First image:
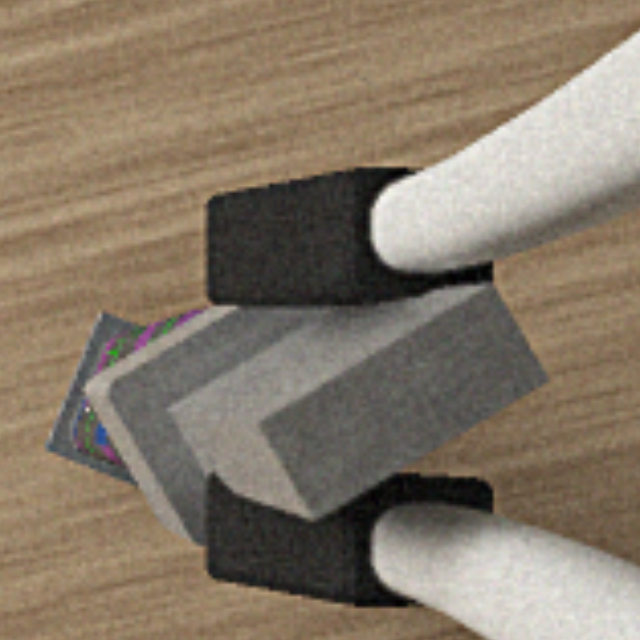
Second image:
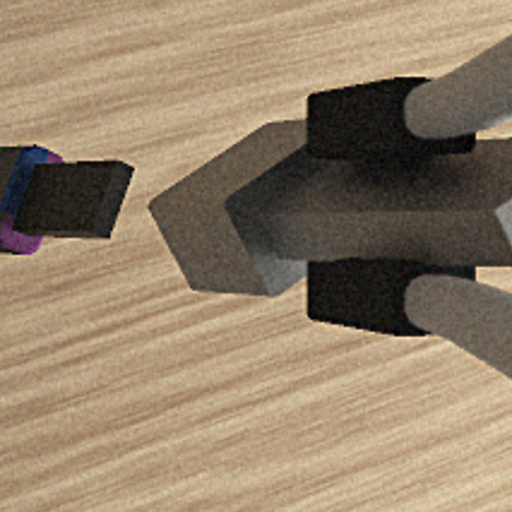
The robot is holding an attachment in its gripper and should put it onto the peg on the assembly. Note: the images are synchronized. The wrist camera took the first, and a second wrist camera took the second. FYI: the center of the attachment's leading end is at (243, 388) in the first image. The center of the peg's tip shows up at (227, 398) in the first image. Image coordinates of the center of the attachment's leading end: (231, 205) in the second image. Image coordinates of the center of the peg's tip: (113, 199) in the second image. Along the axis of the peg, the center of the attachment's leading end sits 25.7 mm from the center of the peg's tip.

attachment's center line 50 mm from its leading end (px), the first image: (383, 400)
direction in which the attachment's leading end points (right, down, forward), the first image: [-0.02, -0.01, 1.00]
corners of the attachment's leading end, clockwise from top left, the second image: (144, 203), (270, 119), (315, 208), (192, 294)
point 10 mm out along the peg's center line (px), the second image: (151, 199)
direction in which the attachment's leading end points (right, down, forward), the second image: [-0.44, 0.01, 0.90]
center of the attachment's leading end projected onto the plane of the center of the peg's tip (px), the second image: (124, 205)
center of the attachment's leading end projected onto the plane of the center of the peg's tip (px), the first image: (206, 389)

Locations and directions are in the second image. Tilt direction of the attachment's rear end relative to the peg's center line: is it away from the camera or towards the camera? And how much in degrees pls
towards, 2 deg

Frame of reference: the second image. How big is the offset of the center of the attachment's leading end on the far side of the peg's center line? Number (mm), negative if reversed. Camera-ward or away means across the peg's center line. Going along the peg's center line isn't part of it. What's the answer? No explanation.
+1.6

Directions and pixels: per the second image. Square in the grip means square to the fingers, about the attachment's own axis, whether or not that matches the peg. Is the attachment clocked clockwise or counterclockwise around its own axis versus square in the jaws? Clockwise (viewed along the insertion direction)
counterclockwise

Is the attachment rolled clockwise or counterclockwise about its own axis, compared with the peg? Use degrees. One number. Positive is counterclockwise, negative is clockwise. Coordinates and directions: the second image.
-37

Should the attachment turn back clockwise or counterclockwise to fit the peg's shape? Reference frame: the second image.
counterclockwise

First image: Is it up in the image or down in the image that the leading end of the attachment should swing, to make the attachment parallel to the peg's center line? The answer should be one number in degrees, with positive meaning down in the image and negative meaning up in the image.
+1
